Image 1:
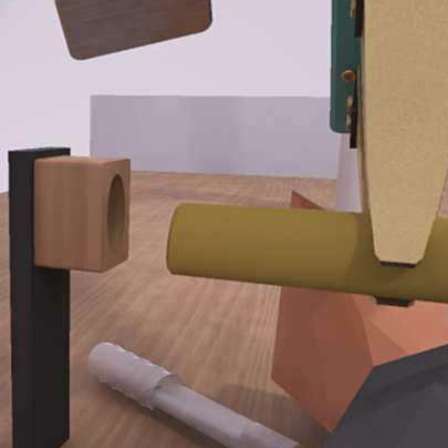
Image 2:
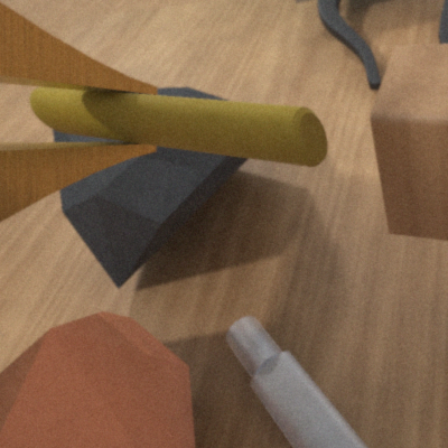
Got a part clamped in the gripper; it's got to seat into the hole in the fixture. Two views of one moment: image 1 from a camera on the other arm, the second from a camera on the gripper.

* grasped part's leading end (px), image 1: (173, 237)
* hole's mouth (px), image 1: (116, 214)
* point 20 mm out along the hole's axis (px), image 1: (181, 219)
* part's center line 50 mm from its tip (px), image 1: (364, 253)
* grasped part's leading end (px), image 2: (314, 138)
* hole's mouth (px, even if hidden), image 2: (392, 142)
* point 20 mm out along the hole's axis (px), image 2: (299, 138)
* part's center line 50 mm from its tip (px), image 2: (145, 120)
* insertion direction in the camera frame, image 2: [0.92, 0.07, -0.39]
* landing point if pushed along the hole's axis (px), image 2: (400, 142)
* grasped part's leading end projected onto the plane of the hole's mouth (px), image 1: (109, 232)
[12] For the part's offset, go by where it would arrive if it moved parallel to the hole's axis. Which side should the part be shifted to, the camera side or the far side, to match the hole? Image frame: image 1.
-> The far side, 4.3 mm.
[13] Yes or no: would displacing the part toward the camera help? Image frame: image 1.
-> No
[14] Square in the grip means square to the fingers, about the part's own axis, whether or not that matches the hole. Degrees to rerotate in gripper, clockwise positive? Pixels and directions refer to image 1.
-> +25°
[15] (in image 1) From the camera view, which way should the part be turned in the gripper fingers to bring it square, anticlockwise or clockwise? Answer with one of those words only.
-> clockwise
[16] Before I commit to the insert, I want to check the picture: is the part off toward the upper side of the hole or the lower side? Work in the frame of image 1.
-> It's off toward the lower side in the picture.
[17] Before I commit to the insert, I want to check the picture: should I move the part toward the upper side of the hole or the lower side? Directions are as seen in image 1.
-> Move it toward the upper side in the picture.
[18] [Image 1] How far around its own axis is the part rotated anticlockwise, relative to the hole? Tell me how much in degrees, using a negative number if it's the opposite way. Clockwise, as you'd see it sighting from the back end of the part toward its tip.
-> -25
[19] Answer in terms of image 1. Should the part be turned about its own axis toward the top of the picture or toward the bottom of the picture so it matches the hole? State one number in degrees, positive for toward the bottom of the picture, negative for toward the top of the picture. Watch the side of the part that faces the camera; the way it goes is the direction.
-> 25
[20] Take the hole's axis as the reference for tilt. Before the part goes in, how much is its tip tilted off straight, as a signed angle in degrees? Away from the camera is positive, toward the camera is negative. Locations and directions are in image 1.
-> +4°
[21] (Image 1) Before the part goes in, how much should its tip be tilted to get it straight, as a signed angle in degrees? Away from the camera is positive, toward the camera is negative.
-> -4°
